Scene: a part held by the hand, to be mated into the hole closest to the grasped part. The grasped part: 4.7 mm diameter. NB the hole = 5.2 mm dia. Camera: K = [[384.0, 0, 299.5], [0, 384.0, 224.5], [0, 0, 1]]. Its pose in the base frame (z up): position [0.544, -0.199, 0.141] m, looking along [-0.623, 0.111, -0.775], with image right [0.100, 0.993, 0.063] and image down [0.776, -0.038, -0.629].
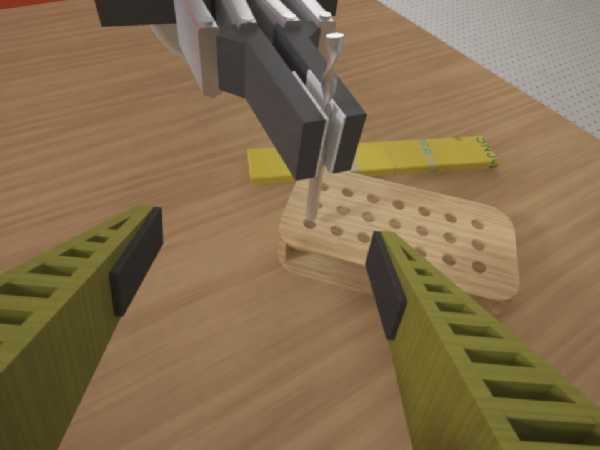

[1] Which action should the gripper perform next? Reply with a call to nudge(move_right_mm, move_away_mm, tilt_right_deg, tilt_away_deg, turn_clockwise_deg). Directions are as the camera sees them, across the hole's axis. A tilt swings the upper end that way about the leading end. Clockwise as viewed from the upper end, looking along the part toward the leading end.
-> nudge(0.0, 0.2, 0, 0, 0)

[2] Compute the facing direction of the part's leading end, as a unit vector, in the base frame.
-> [0.00, 0.00, -1.00]

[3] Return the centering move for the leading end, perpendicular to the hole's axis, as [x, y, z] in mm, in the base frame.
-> [-0.2, 0.1, 0.0]

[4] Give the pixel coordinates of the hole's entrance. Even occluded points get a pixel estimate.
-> [310, 223]

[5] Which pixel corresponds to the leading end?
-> [311, 217]

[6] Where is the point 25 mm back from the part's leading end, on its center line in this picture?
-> [317, 171]

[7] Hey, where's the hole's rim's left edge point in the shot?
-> [304, 222]

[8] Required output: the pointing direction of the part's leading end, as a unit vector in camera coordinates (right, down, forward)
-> [-0.06, 0.63, 0.77]

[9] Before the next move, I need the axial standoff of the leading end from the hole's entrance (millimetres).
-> 4.1 mm

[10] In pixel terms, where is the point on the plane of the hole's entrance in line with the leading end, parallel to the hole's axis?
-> [310, 223]

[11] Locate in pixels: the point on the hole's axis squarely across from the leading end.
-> [311, 216]
